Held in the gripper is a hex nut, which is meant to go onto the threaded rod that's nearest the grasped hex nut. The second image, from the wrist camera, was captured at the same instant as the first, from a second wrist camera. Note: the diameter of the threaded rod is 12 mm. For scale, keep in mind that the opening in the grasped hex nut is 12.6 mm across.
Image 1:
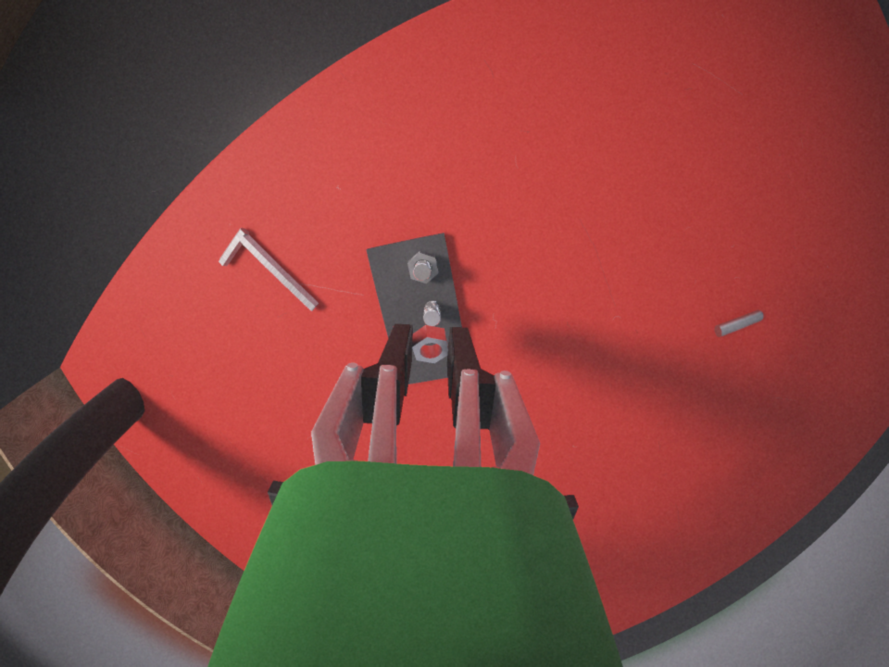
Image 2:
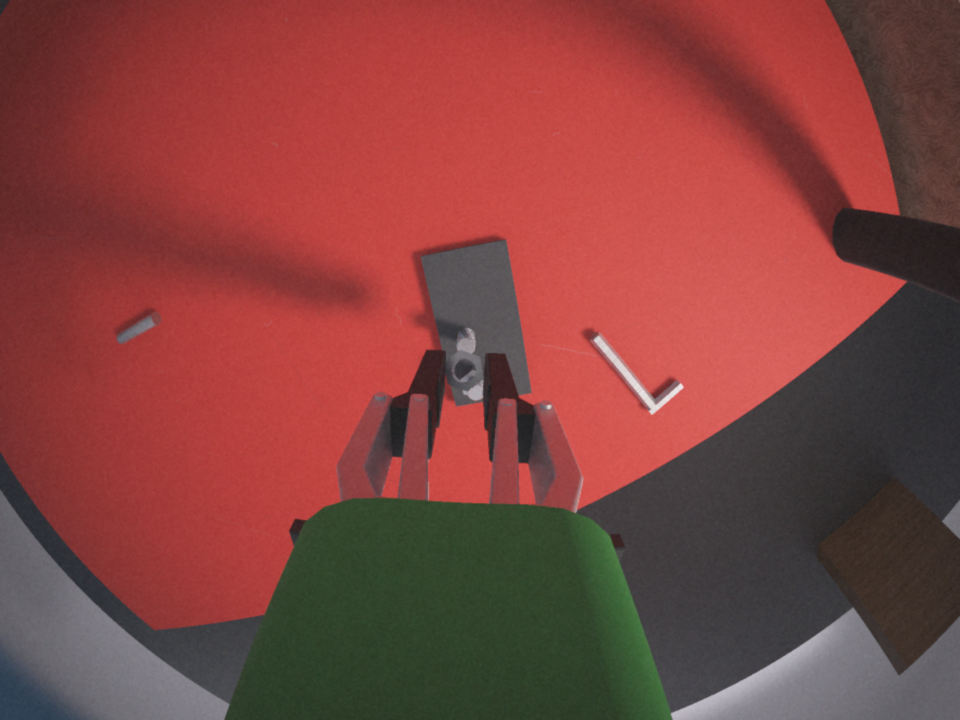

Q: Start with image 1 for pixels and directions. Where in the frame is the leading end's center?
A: (429, 338)
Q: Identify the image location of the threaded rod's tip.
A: (431, 318)
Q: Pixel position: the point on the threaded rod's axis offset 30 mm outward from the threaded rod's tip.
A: (431, 334)
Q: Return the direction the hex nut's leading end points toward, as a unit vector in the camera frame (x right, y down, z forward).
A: [-0.11, -0.68, 0.73]
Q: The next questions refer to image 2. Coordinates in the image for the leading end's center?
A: (465, 370)
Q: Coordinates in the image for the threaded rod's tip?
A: (465, 347)
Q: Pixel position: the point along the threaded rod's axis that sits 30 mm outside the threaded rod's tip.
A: (464, 365)
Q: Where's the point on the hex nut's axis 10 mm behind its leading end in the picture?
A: (463, 370)
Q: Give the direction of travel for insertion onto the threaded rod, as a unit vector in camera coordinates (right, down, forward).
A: [-0.02, -0.35, 0.94]
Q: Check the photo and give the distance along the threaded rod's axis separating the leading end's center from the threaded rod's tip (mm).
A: 36.3 mm
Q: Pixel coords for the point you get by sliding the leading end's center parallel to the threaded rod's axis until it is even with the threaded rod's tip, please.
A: (466, 347)
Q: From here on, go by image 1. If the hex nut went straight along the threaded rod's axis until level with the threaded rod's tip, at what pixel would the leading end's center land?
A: (430, 317)
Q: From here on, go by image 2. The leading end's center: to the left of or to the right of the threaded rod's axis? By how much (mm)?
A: Right, 0.7 mm
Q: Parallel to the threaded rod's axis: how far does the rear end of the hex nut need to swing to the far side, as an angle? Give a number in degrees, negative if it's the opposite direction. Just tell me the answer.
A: 22
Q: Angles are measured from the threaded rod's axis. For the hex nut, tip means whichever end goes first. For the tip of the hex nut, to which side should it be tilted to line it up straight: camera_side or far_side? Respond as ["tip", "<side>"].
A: ["tip", "camera_side"]
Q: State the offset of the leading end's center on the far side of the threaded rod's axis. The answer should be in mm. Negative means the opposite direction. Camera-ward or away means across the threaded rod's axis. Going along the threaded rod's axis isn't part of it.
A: 0.5
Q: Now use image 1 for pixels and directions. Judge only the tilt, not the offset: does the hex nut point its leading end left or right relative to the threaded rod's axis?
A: Left
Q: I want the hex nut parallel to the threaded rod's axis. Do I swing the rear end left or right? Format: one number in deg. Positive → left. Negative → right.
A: 6
